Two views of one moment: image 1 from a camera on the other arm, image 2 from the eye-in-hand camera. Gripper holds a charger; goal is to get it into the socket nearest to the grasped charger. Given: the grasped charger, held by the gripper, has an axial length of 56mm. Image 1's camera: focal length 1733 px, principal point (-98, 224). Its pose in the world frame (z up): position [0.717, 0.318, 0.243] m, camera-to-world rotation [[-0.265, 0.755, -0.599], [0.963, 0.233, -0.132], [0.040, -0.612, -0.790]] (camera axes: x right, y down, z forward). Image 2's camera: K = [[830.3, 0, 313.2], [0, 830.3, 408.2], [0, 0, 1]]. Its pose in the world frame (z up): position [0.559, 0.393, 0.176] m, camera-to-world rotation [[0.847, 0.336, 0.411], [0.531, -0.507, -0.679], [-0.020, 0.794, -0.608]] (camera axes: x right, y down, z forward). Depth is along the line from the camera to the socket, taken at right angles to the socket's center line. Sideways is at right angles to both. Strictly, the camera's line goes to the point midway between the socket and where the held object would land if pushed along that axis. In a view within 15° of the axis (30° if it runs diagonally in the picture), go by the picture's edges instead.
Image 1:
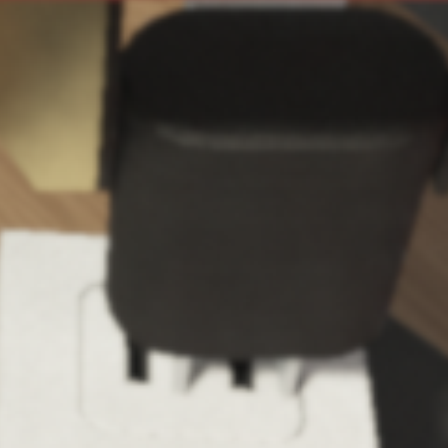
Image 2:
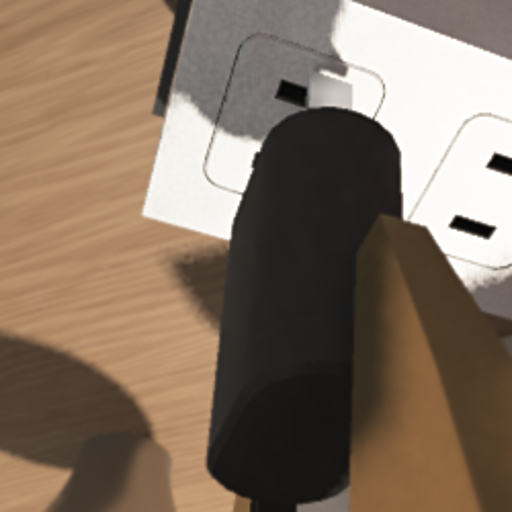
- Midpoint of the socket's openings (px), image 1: (189, 359)
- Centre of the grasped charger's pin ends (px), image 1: (230, 374)
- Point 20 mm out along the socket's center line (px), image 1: (219, 262)
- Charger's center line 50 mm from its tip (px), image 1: (278, 106)
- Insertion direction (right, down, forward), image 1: [-0.04, 0.61, 0.79]
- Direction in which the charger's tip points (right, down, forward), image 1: [0.06, 0.60, 0.80]
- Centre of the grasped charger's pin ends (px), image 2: (315, 115)
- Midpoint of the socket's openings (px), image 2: (290, 133)
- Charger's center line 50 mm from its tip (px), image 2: (303, 405)
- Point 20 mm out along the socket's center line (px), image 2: (284, 220)
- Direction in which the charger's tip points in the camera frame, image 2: [0.03, -0.85, 0.53]
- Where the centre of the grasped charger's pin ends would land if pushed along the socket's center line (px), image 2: (315, 111)
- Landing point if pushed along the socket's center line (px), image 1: (228, 378)

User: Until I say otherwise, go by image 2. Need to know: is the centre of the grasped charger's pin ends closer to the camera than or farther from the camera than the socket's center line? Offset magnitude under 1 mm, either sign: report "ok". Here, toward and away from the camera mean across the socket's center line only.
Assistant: Closer

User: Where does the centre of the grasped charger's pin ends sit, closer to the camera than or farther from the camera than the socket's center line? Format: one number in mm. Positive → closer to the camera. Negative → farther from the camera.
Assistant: 3.9

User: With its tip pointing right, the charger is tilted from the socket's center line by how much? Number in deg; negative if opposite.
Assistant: 0

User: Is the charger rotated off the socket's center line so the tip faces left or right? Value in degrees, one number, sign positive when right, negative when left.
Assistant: 0

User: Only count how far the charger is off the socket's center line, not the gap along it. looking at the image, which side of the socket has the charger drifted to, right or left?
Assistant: right

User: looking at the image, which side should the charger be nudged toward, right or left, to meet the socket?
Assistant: left

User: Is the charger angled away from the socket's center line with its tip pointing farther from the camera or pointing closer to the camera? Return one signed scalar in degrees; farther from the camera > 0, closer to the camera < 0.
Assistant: -6

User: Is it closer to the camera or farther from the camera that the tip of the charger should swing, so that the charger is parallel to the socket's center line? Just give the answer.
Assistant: Farther

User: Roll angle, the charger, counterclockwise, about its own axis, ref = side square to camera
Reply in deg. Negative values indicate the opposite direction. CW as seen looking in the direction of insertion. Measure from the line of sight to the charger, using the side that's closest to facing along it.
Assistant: -18

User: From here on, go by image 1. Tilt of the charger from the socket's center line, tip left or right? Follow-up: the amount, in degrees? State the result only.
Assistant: Right, 5°

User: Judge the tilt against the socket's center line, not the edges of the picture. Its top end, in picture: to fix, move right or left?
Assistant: right
